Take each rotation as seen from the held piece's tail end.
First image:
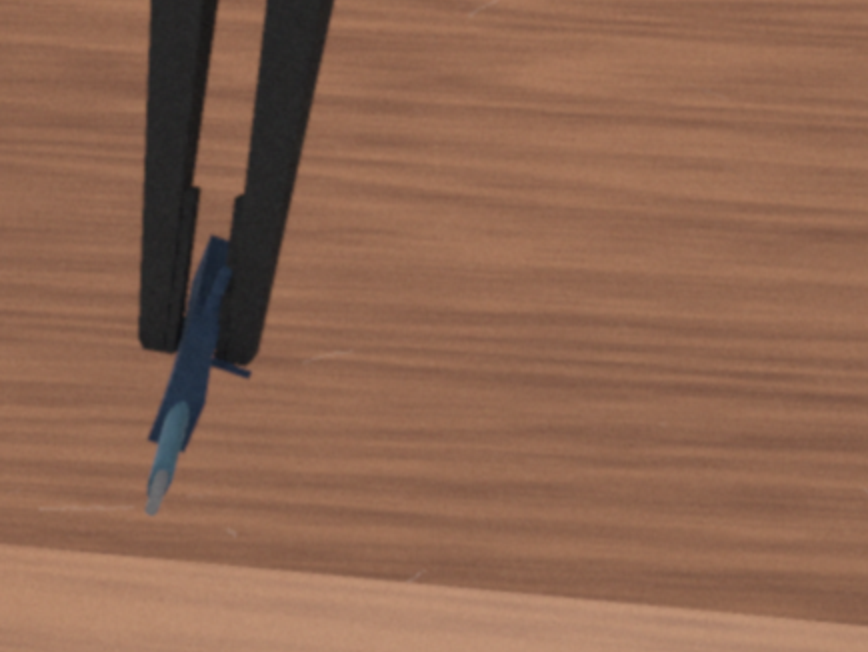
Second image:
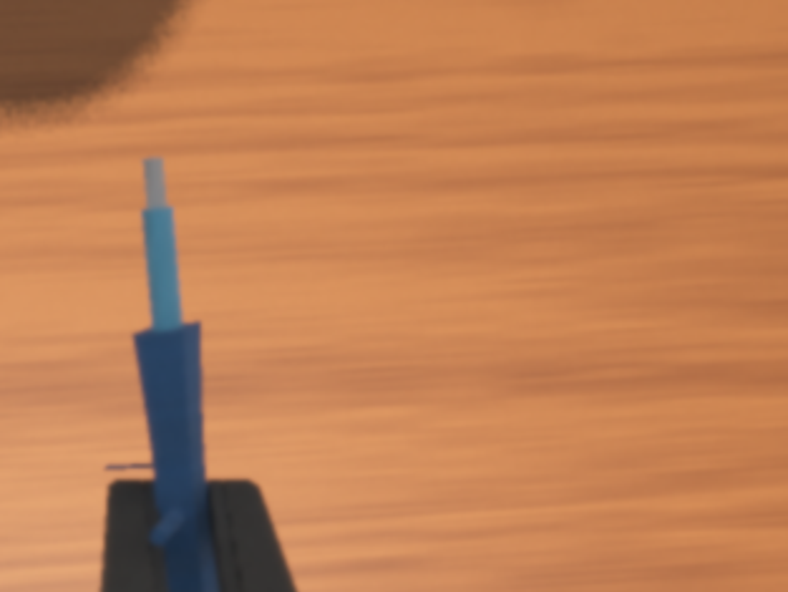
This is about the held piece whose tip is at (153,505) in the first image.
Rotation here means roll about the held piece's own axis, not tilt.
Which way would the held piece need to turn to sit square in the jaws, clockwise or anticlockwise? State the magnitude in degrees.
clockwise, 18°
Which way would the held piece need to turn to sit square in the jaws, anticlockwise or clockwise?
clockwise
